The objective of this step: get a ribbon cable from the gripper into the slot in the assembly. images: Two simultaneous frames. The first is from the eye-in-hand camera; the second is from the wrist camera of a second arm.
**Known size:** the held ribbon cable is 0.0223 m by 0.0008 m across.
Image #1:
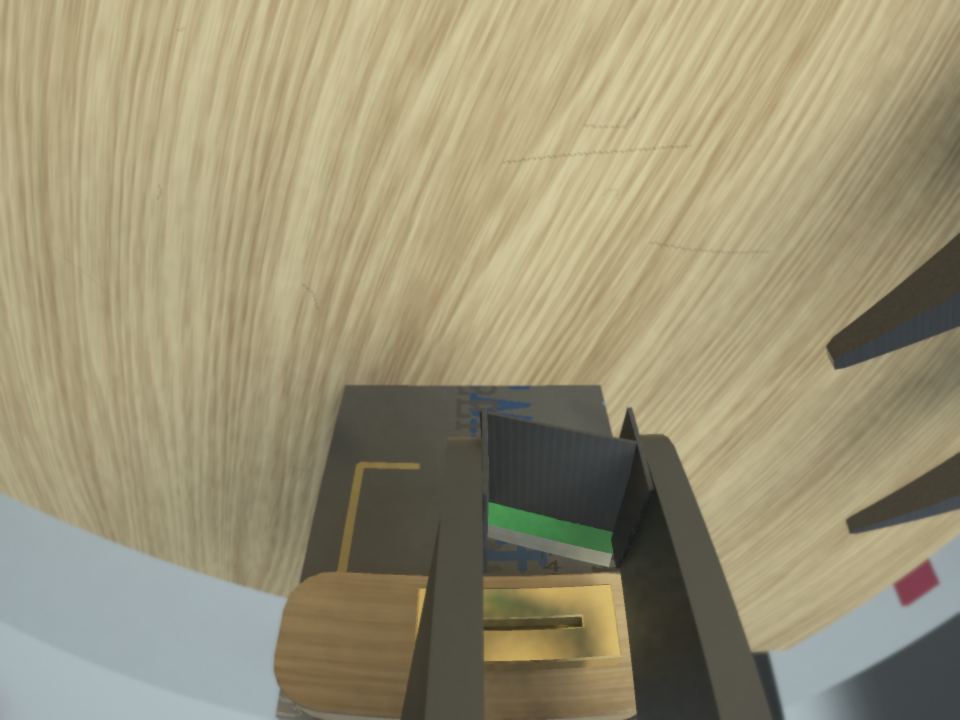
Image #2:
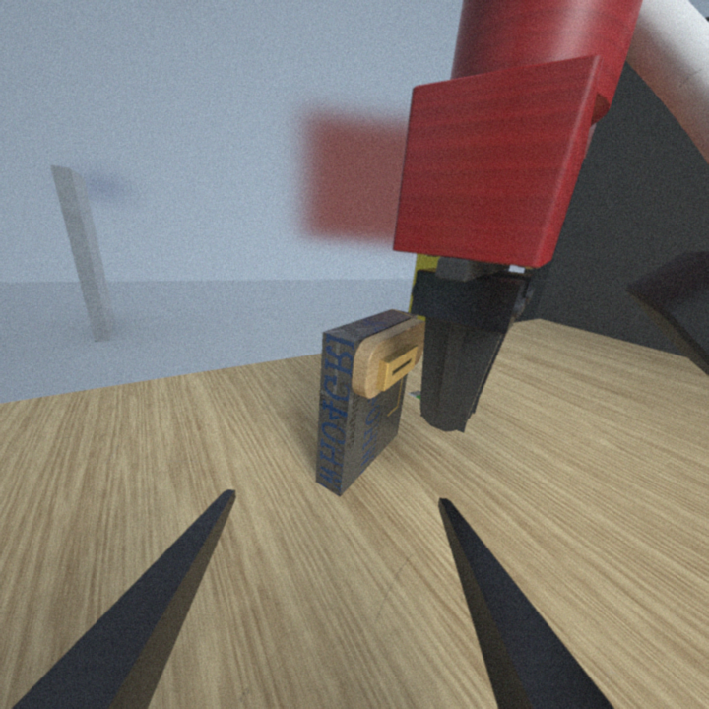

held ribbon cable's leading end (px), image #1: (547, 550)
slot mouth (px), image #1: (517, 623)
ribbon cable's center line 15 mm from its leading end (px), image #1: (551, 496)
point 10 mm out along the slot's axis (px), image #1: (521, 601)
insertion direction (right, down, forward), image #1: [0.00, 0.77, 0.64]
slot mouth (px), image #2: (402, 366)
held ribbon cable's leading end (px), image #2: (413, 392)
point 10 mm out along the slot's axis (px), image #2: (419, 372)
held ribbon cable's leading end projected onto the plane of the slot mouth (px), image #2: (395, 385)
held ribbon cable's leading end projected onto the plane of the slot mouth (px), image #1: (541, 577)

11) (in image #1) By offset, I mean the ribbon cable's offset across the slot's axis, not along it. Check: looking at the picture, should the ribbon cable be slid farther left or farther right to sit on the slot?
Farther left

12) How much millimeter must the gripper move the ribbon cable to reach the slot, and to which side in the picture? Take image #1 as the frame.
3 mm to the left

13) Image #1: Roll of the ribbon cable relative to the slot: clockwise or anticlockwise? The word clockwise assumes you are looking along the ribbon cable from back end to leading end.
clockwise

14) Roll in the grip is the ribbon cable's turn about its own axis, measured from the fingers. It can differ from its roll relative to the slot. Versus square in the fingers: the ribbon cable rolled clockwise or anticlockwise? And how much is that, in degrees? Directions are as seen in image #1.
21 degrees clockwise

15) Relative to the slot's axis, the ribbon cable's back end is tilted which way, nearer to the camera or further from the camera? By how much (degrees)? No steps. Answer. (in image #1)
4 degrees further

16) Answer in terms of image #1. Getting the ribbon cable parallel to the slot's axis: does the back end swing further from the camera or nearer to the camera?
nearer

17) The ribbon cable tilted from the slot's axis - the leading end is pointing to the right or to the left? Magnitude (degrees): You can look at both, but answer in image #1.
4 degrees right

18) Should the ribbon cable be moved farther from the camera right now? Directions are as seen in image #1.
No

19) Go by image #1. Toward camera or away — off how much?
11 mm away from the camera.

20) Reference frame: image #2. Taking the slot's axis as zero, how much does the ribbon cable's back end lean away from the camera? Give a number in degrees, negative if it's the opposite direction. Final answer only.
5
